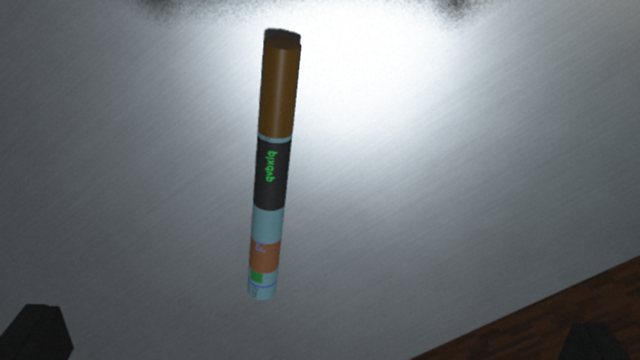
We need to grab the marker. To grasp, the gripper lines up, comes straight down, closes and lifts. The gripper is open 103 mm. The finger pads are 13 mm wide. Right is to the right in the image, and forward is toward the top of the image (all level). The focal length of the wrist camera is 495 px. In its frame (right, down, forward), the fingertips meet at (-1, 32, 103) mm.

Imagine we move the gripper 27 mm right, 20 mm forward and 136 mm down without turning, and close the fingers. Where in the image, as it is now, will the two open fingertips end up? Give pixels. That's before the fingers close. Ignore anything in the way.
(265, 40) and (511, 48)

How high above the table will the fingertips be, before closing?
4 mm

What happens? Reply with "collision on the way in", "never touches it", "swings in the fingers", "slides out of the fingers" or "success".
collision on the way in

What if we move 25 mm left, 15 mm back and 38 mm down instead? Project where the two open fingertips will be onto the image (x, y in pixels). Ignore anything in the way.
(54, 259) and (409, 271)

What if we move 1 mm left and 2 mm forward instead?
(59, 321) and (557, 337)
